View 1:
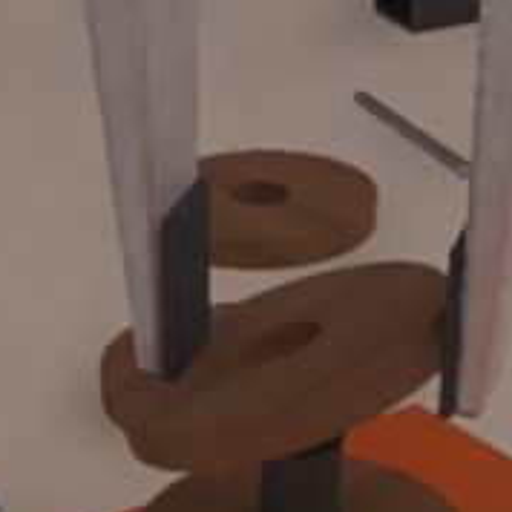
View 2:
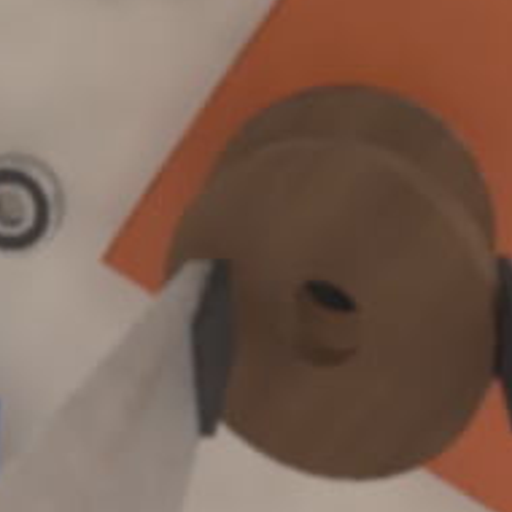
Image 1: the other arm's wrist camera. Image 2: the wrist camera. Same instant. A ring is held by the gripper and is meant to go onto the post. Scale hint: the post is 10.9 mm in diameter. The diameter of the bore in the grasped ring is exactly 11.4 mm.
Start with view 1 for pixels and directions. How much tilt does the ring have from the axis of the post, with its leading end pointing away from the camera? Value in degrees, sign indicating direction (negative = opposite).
-6
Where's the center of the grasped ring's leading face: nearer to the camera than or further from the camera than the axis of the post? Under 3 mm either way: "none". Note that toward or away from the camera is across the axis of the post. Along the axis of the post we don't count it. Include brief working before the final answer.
View 1: leading end at (293, 384), post at (301, 435)
View 2: leading end at (337, 307), post at (344, 274)
Let g be the gap along the axis, d the offset away from view 1's camera, and s the offset to the right in view 1
s ≈ -1.2 mm
In view 1 it looks 6.3 mm out along the axis: 0.88 g + 0.48 d = 6.3
In view 2 it looks 4.1 mm out along the axis: 0.35 g - 0.89 d - 0.29 s = 4.1
Solving: g = 7.8 mm, d = -1.2 mm
So: none
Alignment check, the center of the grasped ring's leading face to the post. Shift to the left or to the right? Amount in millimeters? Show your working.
Leading end at (293, 384), post at (301, 435)
Gap along the axis ≈ 7.8 mm
Pushed straight on, it lands at (292, 440)
Its miss has a component of 9.4 px to the left
Scale that way ≈ 7.92 px/mm
Offset = 9.4 / 7.92 = 1.2 mm
So: 1.2 mm right
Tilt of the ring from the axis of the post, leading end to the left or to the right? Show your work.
Leading end at (293, 384)
10 mm back along its center line: (266, 311)
If it were straight, that would be at (295, 310)
The difference has a component of 28.3 px to the left
At about 8.26 px/mm, that's 28.3 / 8.26 = 3.4 mm
Its tail end leans asin(3.4 / 10) = 20° that way, so its leading end points to the right
So: Right
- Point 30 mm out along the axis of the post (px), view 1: (307, 209)
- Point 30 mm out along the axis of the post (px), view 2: (341, 374)
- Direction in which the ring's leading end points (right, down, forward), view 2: [0.36, -0.36, 0.86]
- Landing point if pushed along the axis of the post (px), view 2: (338, 284)
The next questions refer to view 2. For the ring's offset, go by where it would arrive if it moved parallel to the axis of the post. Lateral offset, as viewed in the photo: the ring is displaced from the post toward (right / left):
Left
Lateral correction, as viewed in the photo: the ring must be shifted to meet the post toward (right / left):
Right
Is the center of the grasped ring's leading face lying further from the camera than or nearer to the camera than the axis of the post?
Further
